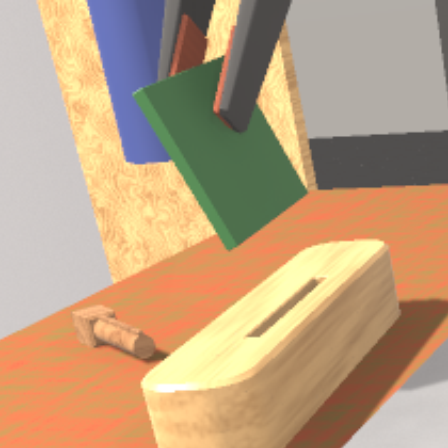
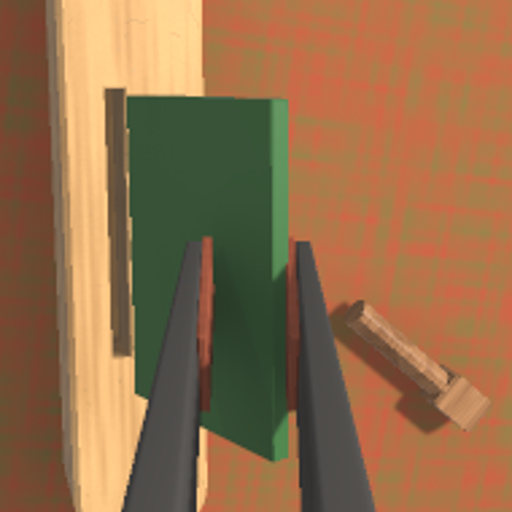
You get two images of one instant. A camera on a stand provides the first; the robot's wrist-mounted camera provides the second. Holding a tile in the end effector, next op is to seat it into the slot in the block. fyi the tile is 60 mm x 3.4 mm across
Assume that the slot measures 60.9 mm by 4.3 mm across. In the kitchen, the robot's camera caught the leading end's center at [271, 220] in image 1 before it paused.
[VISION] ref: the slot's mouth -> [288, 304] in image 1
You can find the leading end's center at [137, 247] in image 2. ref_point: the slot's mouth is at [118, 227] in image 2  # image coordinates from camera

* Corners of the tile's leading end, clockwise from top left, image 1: [227, 251], [299, 198], [308, 193], [237, 246]
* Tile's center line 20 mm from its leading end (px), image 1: [232, 155]
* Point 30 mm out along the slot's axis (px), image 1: [267, 200]
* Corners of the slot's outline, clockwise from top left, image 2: [104, 89], [124, 88], [130, 357], [112, 359]
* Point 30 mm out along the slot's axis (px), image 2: [142, 253]
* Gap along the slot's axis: 24.4 mm
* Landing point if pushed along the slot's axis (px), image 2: [118, 226]
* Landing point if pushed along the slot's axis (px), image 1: [288, 304]

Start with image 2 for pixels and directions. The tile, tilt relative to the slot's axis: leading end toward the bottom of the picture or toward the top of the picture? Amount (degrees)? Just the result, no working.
1° down

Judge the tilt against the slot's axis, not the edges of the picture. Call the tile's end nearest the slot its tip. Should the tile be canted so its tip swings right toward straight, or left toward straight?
Right

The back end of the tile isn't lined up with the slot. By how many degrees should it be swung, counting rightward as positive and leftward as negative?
-21°

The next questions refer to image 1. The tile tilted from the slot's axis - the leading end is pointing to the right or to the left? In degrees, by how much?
20° right

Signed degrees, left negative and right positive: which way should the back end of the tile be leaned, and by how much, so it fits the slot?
+20°
